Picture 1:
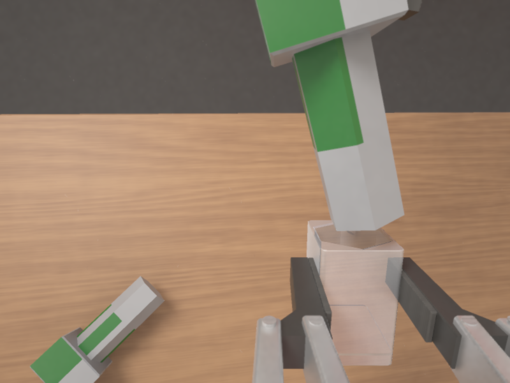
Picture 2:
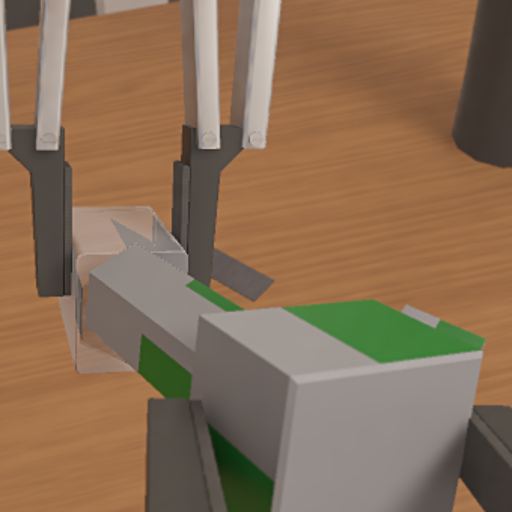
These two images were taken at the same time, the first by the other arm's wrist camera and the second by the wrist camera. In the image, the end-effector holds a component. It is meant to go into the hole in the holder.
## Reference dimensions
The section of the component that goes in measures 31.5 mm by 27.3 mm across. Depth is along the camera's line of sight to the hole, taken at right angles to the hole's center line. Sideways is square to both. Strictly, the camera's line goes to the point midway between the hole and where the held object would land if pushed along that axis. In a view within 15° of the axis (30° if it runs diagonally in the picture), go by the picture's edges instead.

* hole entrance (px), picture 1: [350, 233]
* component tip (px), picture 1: [365, 216]
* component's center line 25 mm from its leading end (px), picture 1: [352, 160]
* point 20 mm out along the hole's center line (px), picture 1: [353, 191]
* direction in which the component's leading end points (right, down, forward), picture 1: [0.27, 0.93, 0.23]
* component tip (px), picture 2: [130, 295]
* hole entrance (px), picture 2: [131, 313]
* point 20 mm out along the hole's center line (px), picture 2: [143, 340]
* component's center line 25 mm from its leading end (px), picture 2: [172, 326]
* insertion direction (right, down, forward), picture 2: [-0.15, -0.26, 0.96]
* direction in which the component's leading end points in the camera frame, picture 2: [-0.41, -0.23, 0.88]
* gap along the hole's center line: 11.4 mm
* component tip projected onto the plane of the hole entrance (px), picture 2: [124, 281]
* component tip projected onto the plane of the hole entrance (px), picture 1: [363, 241]
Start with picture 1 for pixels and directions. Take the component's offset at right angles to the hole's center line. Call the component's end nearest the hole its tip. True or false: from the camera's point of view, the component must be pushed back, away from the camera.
True
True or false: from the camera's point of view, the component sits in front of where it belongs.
True
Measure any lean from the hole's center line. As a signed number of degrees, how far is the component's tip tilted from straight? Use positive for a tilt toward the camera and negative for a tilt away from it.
-5°
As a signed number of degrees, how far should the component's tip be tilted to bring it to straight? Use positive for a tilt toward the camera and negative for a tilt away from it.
+5°
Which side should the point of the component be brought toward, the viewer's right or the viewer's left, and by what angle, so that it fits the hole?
The viewer's left, 15°
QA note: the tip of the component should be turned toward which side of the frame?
Left
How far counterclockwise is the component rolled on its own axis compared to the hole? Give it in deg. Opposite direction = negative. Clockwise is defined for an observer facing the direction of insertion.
-4
